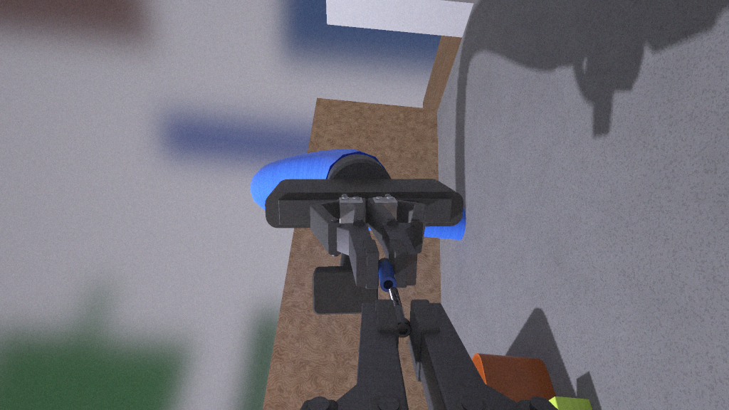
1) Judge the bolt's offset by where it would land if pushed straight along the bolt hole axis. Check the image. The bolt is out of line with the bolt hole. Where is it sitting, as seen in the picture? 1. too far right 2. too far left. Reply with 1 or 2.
1
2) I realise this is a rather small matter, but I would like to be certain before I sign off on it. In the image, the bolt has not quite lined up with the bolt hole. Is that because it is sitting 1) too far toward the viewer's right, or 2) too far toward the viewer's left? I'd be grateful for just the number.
1
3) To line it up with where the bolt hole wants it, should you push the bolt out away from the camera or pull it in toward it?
Push out
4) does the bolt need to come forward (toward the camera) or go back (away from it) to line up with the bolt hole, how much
back, 1.3 mm
